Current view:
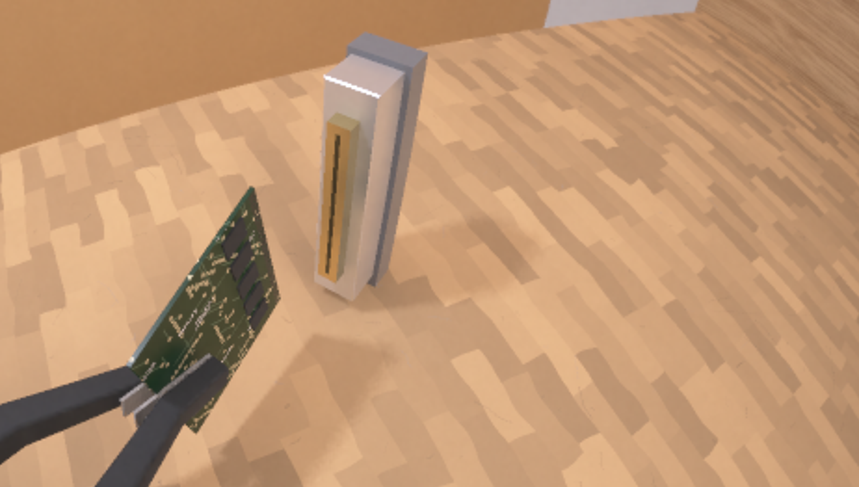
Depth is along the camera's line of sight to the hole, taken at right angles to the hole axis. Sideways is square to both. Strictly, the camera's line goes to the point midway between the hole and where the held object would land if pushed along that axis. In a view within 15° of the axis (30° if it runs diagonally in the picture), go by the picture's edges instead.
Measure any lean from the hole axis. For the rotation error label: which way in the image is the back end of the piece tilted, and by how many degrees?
Right, 9.2°
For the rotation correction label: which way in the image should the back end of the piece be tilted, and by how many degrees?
Left, 9.2°
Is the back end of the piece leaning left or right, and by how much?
Right, 9.2°
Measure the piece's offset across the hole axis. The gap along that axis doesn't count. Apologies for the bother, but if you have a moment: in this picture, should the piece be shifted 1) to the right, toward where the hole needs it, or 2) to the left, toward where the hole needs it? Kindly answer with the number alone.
1
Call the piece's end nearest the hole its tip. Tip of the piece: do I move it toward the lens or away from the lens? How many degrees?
Away from the lens, 7.3°
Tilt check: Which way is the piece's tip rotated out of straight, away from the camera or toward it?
The tip is rotated 7.3° toward the camera.
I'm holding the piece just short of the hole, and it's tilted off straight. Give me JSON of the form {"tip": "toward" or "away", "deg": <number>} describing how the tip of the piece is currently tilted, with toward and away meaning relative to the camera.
{"tip": "toward", "deg": 7.3}
